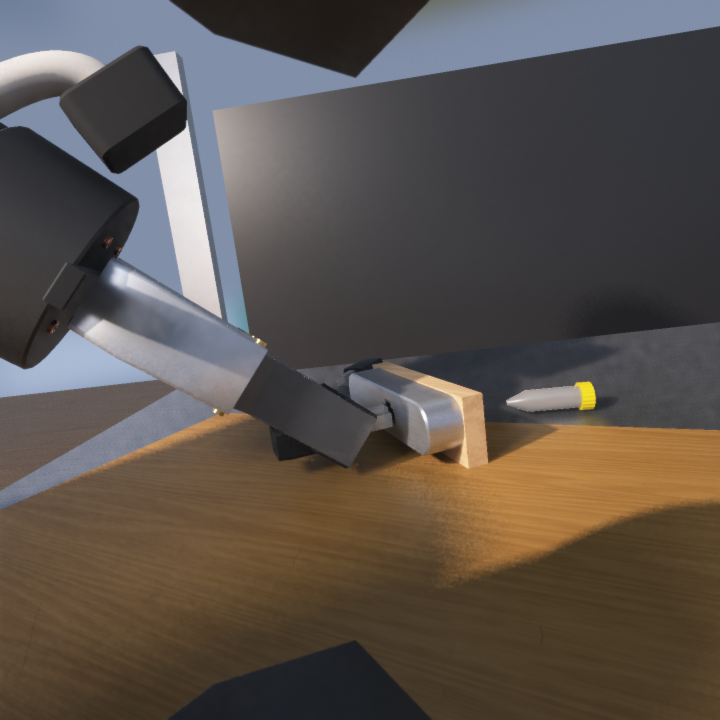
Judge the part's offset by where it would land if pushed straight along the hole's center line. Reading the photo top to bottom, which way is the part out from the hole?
Toward the bottom

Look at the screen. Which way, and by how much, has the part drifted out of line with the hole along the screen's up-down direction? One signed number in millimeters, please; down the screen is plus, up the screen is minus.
+1.3 mm

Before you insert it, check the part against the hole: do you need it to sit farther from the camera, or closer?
Farther

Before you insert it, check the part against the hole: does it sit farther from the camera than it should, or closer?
Closer
